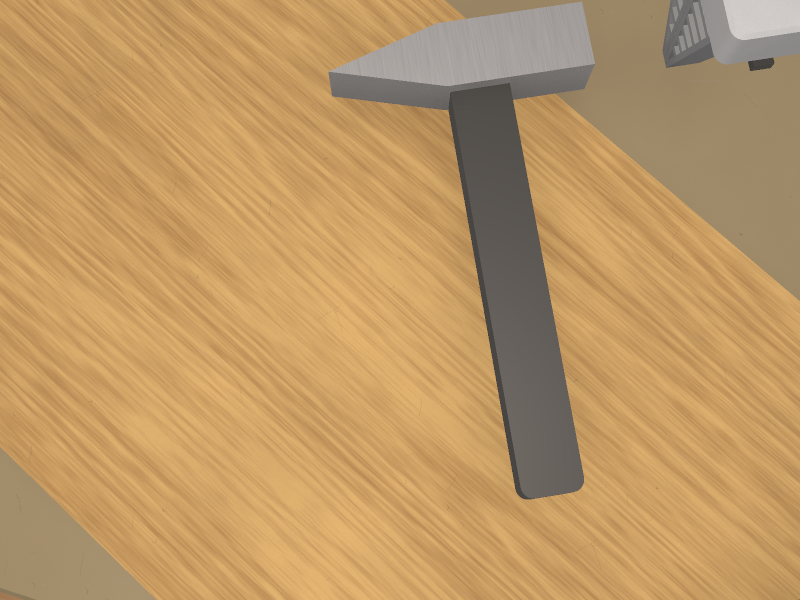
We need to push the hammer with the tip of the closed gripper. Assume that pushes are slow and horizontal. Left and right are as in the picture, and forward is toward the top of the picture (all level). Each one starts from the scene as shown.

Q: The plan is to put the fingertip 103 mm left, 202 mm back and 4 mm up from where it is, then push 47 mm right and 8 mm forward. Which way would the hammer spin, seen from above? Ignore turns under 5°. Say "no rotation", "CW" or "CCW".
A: CCW

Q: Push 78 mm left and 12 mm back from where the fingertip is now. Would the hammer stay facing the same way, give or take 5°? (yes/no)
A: yes

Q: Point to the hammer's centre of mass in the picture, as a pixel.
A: (485, 82)
